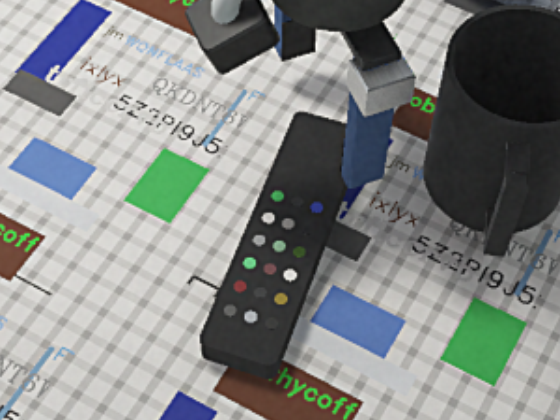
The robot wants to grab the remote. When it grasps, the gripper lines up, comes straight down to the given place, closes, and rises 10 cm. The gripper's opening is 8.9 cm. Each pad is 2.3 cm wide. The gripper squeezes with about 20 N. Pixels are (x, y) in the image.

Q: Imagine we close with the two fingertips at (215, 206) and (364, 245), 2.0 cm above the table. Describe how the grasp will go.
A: The fingers miss it, and close on air.
